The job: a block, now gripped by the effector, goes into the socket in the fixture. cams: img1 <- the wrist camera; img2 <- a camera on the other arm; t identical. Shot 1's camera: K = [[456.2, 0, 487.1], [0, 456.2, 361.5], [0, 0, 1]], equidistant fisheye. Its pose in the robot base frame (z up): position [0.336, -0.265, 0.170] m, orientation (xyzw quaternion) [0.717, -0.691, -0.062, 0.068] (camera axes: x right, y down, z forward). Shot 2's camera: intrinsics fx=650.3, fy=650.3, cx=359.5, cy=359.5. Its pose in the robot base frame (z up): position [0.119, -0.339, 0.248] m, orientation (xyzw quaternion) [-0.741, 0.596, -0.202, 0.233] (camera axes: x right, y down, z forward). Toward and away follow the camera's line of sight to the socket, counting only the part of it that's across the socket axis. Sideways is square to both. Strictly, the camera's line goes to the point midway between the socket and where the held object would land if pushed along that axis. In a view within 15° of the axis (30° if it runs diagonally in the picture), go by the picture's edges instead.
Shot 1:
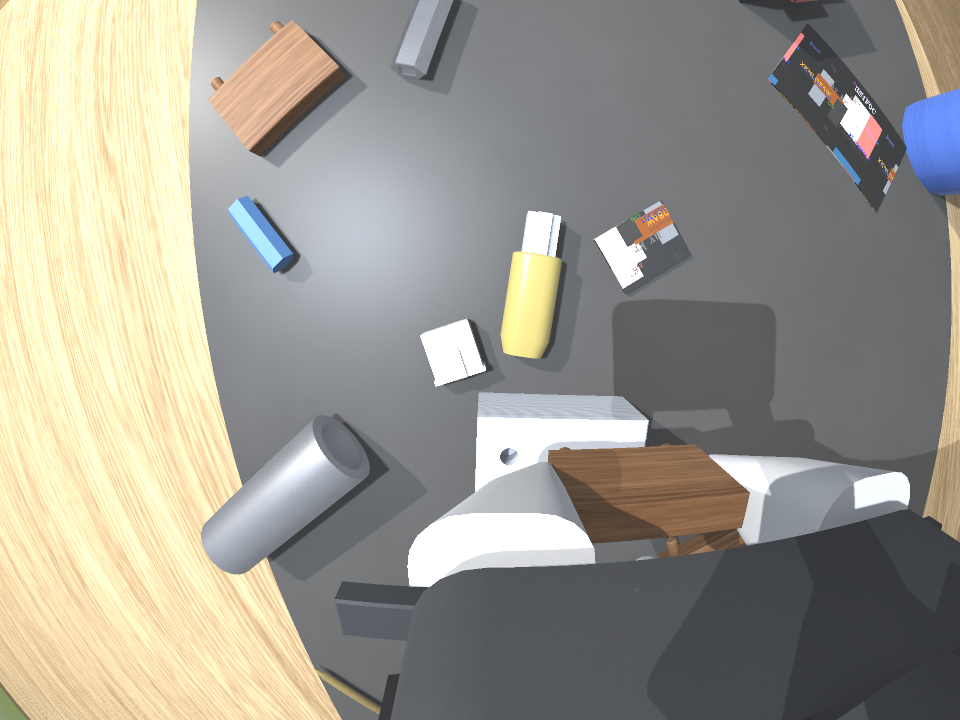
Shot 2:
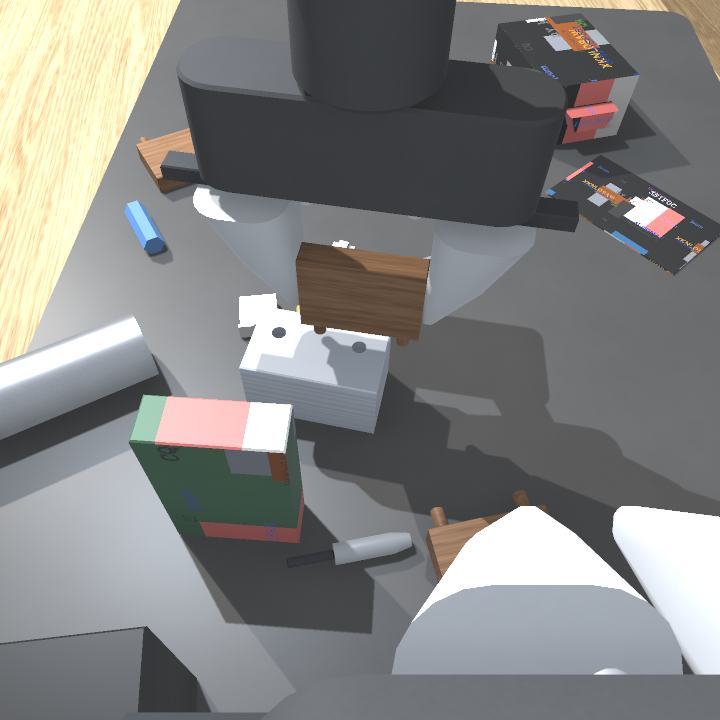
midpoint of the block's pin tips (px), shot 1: (615, 452)
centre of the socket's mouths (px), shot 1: (561, 457)
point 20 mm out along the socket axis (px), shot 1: (572, 483)
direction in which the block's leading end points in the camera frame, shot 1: [0.00, -0.19, 0.98]
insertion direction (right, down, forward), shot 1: [0.00, -0.18, 0.98]
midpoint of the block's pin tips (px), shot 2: (361, 336)
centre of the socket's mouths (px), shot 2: (318, 339)
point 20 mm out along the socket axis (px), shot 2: (317, 308)
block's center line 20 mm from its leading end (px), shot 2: (361, 305)
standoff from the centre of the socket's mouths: 3 mm
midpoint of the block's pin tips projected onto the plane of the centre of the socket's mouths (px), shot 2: (360, 341)
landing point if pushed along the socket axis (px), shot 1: (613, 448)
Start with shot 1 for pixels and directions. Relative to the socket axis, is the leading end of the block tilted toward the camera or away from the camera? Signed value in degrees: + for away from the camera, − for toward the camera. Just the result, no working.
0
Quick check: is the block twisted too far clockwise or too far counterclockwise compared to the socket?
counterclockwise
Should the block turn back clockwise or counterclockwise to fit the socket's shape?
clockwise
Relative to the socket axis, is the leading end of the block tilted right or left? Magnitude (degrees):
0 degrees
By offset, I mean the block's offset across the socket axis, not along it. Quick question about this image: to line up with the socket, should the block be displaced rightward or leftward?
It should be displaced leftward.
